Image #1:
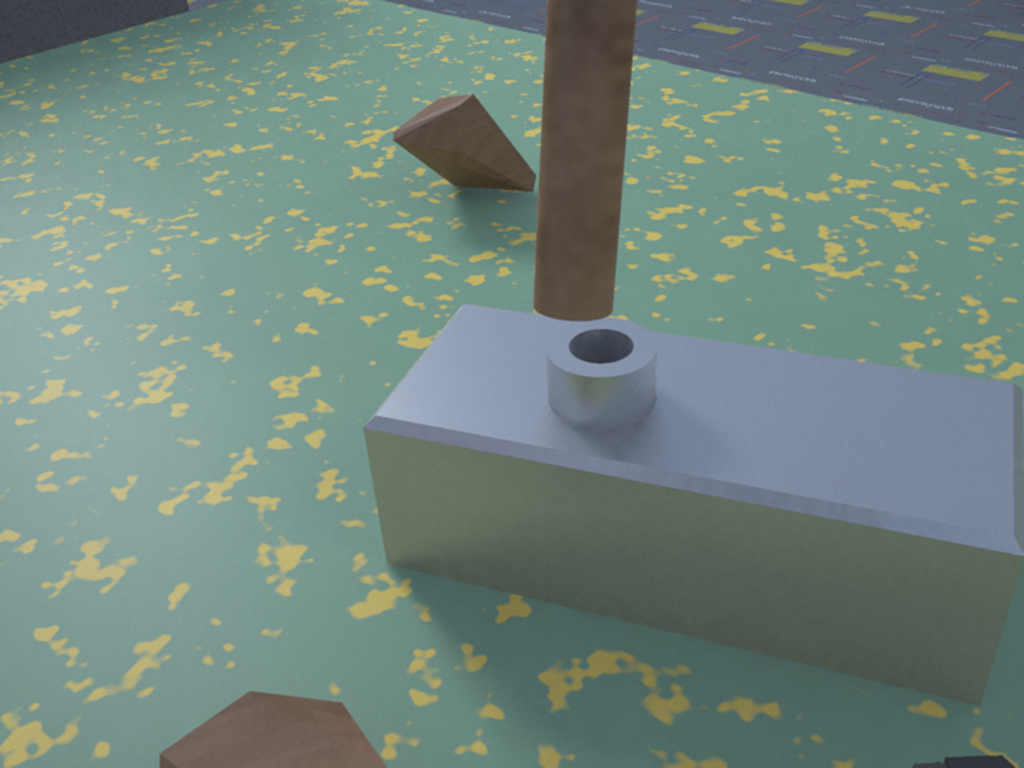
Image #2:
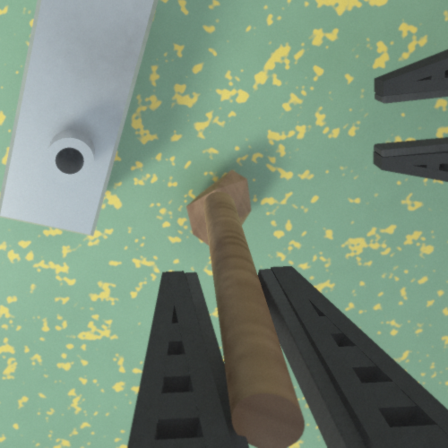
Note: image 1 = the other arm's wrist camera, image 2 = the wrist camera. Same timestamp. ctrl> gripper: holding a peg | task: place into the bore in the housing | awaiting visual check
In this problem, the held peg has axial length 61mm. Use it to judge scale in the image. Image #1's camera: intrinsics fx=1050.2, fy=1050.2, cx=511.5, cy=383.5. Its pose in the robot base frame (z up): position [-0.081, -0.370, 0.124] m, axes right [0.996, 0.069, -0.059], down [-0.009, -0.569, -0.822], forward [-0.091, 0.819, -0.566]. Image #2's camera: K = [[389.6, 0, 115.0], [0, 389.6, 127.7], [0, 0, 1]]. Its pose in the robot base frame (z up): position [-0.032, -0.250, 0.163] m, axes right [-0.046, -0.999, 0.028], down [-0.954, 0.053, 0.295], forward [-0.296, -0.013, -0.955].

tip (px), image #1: [573, 307]
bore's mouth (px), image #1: [601, 345]
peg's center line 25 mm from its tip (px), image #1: [589, 49]
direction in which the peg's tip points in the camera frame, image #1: [-0.04, 0.91, 0.41]
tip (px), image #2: [219, 205]
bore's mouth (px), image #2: [69, 160]
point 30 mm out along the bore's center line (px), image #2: [60, 202]
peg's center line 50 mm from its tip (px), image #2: [251, 349]
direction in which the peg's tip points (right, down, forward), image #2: [0.16, -0.22, 0.96]
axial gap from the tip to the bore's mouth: 31.8 mm
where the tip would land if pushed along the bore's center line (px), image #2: [193, 161]
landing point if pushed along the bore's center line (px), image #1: [580, 539]
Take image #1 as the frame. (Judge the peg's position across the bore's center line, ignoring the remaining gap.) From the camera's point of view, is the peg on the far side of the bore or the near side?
The near side
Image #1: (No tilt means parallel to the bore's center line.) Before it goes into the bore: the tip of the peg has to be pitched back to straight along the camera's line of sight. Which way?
Away from the lens
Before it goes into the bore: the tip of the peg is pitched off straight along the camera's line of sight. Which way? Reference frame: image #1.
Toward the lens
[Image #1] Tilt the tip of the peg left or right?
Right
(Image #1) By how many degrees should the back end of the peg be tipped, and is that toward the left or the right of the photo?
5°, toward the left.
